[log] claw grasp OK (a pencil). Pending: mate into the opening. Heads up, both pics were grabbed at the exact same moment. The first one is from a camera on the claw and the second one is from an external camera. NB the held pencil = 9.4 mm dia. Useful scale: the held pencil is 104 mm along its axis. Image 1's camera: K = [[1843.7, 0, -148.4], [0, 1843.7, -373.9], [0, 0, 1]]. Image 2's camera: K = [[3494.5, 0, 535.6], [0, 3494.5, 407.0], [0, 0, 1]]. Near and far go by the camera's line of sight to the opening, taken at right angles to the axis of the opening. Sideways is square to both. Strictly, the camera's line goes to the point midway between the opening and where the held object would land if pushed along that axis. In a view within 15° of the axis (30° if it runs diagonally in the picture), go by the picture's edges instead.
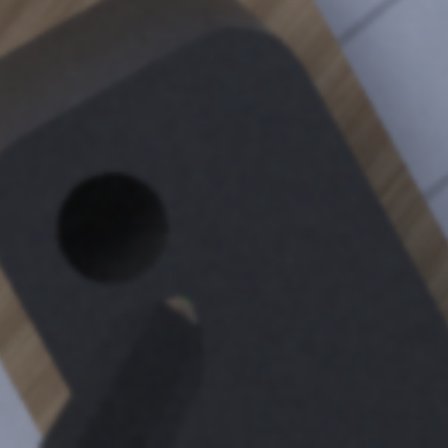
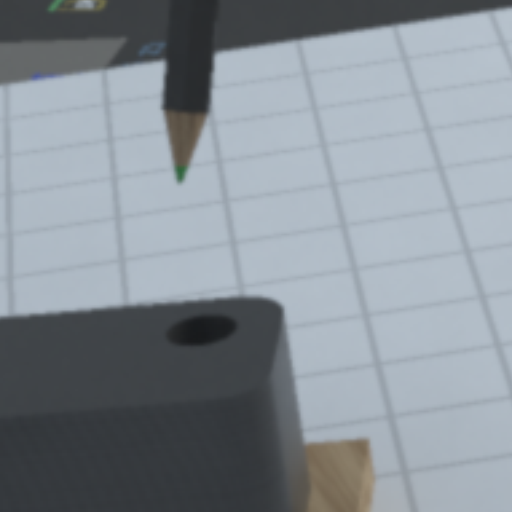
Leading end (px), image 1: x=185, y=301
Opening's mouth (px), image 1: x=112, y=228
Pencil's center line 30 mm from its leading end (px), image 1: x=122, y=418
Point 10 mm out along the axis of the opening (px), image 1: x=126, y=257
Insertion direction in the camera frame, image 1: [-0.02, -0.01, 1.00]
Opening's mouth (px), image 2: x=201, y=330
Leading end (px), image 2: x=179, y=183
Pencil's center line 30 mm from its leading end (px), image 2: x=194, y=14
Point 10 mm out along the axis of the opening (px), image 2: x=193, y=280
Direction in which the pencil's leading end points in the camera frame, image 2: [-0.10, 0.98, 0.14]
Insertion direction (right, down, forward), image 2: [0.11, 0.89, 0.44]
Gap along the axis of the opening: 30.6 mm
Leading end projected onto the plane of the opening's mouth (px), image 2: x=205, y=338
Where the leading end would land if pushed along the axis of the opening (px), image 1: x=134, y=205
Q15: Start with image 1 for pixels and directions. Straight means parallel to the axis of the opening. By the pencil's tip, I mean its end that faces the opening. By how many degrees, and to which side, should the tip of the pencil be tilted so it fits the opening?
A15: 18.8° to the left
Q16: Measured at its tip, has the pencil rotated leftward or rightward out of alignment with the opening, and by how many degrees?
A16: Rightward, 18.8°
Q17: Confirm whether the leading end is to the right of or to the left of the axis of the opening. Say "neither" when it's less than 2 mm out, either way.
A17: Right
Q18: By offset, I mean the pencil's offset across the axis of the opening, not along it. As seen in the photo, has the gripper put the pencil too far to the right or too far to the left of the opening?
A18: It has put it too far to the right.
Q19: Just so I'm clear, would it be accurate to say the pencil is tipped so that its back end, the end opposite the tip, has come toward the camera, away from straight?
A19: Yes
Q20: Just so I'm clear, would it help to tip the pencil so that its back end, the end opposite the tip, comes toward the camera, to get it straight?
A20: No
